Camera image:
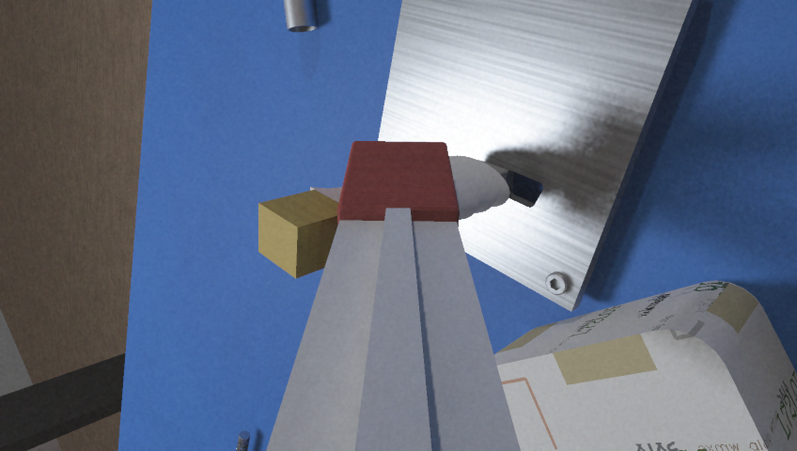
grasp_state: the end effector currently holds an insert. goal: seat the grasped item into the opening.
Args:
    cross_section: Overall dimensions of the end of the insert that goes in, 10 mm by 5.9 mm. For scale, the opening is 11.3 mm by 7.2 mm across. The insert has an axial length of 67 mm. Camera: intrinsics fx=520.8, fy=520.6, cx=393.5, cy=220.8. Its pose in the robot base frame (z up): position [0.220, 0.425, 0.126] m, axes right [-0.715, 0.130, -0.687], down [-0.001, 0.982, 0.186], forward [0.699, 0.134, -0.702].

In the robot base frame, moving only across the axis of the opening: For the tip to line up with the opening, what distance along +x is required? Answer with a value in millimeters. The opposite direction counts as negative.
-7.6
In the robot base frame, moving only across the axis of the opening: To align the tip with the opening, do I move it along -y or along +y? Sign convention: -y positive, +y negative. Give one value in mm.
-4.4
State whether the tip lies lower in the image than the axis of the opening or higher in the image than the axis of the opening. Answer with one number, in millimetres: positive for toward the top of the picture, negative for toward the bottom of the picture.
5.5
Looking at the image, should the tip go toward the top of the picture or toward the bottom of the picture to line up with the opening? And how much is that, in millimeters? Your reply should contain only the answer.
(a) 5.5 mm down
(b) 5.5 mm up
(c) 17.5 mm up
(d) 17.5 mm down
a
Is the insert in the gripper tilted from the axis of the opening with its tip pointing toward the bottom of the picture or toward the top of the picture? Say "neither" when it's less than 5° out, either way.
neither
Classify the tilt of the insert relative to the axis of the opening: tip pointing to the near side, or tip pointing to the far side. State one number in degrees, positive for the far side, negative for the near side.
-2
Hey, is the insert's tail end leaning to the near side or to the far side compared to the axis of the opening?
Far side
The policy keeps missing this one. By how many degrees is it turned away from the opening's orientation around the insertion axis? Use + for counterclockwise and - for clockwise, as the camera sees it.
3°
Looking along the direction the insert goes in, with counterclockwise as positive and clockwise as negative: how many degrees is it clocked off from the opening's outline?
3°
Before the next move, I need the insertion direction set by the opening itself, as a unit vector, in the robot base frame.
[0.00, 0.00, -1.00]
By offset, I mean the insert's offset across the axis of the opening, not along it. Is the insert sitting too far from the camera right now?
Yes
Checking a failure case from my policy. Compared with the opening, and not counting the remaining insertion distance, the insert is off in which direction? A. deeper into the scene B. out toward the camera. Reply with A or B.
A
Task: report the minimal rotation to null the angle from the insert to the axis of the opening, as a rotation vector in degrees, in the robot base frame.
[3, -1, 0]
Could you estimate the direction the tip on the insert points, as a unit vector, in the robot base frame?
[-0.02, -0.05, -1.00]
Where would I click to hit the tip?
(491, 174)
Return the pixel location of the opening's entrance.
(521, 189)
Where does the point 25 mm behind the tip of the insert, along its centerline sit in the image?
(429, 193)
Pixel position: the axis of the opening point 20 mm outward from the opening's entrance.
(476, 202)
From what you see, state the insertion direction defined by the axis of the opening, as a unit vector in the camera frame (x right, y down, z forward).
[0.69, -0.19, 0.70]
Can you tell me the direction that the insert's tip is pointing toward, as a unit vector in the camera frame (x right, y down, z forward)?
[0.69, -0.23, 0.68]
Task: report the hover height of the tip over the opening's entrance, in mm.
1.4
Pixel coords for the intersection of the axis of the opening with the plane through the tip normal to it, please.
(518, 190)
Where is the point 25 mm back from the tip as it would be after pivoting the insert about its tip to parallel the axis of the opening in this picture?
(430, 188)
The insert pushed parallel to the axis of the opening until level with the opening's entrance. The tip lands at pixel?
(494, 174)
